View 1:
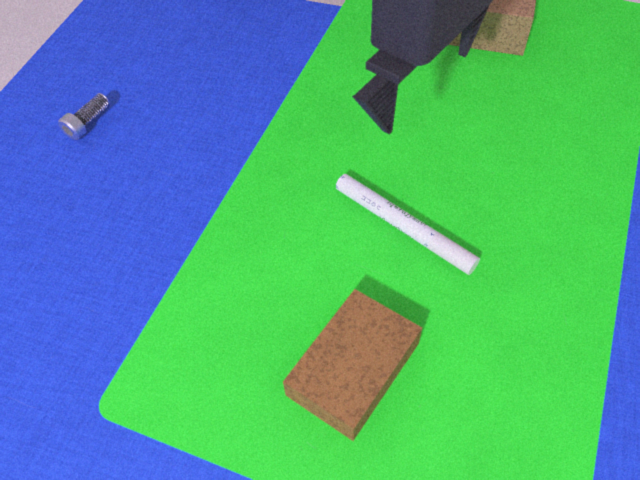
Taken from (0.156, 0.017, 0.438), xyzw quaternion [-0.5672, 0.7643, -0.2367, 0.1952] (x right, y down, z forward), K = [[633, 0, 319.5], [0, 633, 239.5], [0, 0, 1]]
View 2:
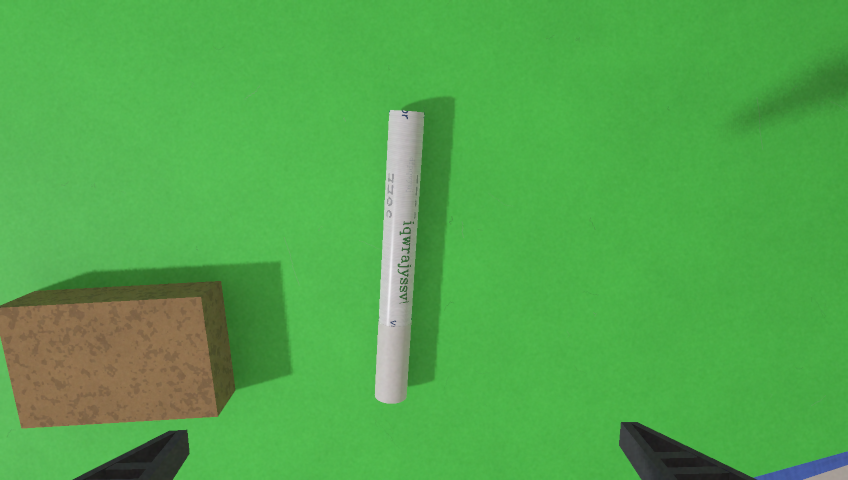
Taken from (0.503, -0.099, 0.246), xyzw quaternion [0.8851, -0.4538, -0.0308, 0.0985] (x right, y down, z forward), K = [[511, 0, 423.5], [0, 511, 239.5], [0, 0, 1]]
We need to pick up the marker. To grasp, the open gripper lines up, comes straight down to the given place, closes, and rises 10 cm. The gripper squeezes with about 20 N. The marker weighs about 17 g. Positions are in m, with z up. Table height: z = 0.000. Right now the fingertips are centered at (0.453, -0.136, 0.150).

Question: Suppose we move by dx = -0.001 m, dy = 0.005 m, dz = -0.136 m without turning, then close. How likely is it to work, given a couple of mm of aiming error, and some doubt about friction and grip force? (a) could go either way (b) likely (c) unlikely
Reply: c

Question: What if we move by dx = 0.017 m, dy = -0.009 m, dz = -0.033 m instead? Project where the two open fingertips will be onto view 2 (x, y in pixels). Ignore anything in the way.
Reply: (303, 339) and (634, 335)

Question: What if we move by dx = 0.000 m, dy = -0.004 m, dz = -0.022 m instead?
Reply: (239, 398) and (595, 392)

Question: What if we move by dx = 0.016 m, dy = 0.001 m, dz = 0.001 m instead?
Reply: (227, 381) and (669, 375)
